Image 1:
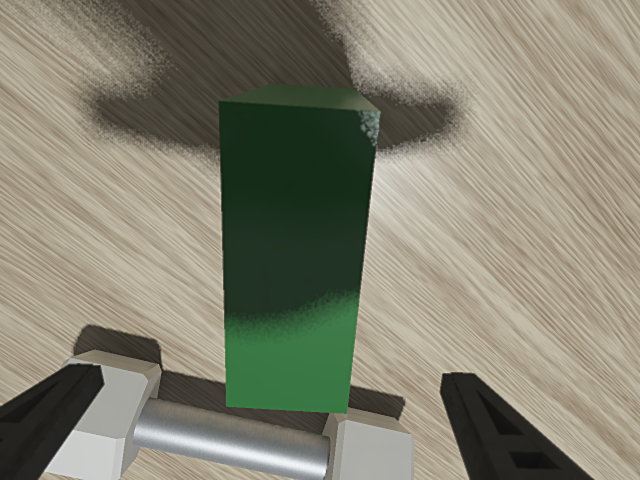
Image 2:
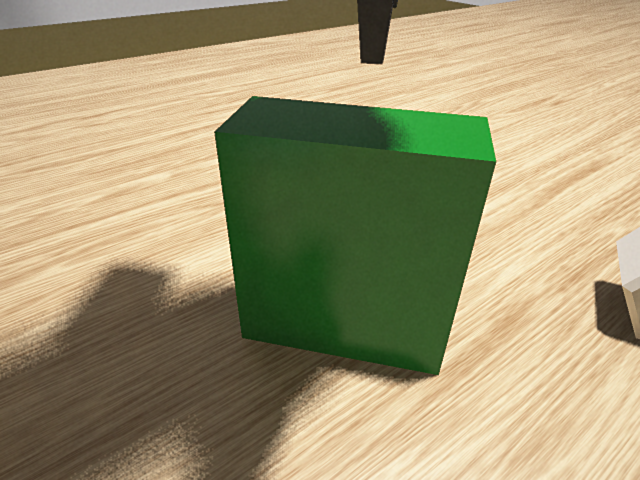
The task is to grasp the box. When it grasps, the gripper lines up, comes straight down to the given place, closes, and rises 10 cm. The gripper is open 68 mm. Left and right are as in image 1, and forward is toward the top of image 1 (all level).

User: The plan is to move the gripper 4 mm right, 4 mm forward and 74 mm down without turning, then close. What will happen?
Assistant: It's held firmly, and lifts cleanly.

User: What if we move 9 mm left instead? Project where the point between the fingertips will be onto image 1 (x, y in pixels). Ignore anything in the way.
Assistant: (224, 377)

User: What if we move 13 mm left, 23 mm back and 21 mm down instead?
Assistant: (237, 392)
